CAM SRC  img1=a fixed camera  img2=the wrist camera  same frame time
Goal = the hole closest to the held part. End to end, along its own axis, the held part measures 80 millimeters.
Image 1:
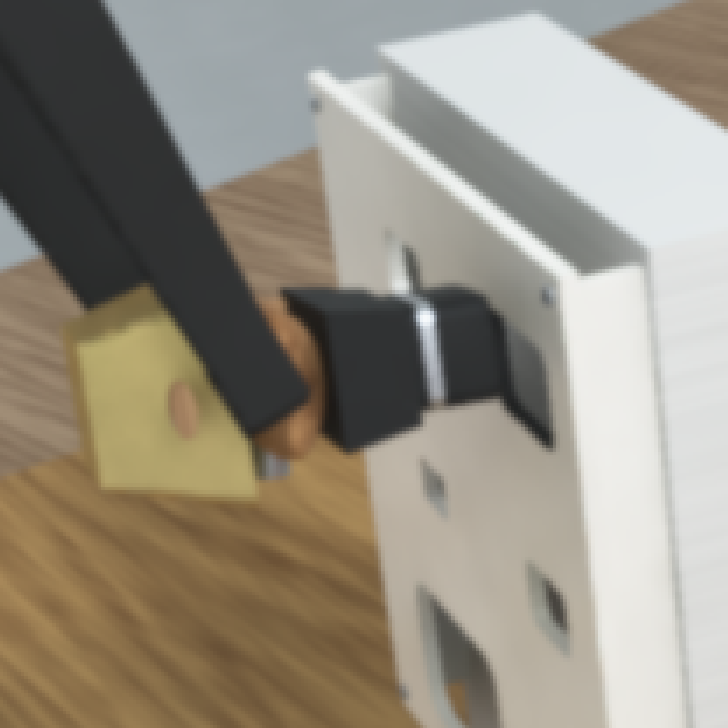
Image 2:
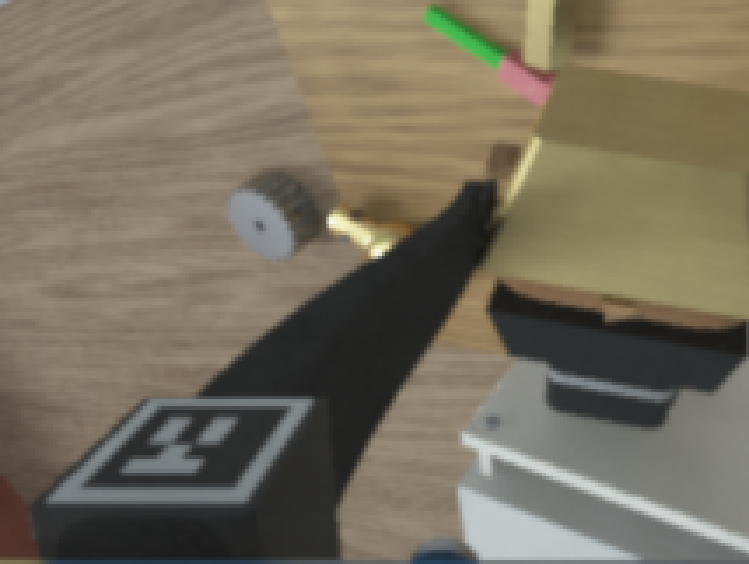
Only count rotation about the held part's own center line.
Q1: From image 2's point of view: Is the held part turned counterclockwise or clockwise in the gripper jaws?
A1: clockwise
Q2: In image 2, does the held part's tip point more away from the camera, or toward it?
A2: away
